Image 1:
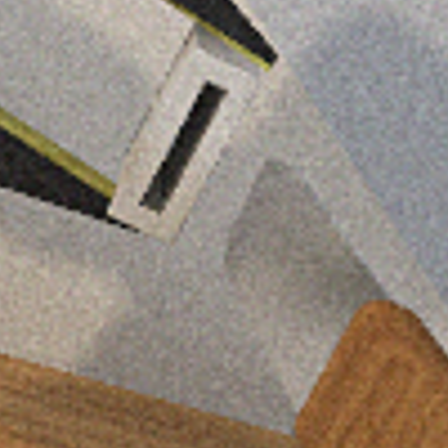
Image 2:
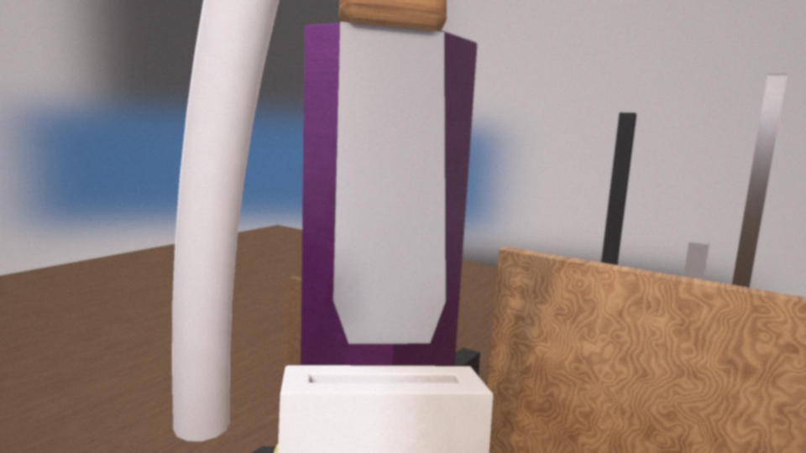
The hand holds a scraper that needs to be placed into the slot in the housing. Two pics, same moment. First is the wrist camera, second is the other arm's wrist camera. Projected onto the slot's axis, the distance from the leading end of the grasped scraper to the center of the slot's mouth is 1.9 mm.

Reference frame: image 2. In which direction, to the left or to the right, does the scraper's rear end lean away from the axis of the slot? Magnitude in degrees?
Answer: Left, 3 degrees
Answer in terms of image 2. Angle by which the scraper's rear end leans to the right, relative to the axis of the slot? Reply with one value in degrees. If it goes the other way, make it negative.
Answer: -3
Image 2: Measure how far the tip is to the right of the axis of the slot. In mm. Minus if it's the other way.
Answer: 0.5
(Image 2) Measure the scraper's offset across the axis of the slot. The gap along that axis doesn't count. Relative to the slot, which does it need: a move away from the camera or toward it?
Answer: toward
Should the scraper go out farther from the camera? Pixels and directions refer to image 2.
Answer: No
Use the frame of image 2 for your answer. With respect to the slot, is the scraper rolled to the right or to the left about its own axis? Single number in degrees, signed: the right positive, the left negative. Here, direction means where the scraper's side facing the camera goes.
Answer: 1
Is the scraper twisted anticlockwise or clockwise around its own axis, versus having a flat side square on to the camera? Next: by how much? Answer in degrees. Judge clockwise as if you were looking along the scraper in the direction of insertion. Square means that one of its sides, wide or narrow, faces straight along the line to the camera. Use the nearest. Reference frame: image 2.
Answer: Anticlockwise, 9 degrees
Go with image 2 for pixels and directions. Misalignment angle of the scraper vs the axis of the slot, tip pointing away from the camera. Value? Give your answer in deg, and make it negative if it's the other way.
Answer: -13
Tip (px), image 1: x=247, y=200
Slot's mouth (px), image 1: x=183, y=149
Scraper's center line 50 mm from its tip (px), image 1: x=323, y=324
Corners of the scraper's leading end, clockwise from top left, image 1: x=266, y=160, x=269, y=161, x=228, y=239, x=225, y=238
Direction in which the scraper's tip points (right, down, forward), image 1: [-0.15, -0.35, 0.92]
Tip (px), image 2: x=389, y=343
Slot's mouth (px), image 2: x=385, y=377
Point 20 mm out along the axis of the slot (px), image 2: x=391, y=258
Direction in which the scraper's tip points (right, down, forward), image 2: [-0.01, 0.99, -0.15]
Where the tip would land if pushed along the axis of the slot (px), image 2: x=389, y=352
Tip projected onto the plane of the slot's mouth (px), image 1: x=247, y=197
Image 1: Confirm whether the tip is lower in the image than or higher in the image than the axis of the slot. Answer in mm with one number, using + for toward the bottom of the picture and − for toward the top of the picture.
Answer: 8.4
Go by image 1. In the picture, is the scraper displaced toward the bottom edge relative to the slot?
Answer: Yes
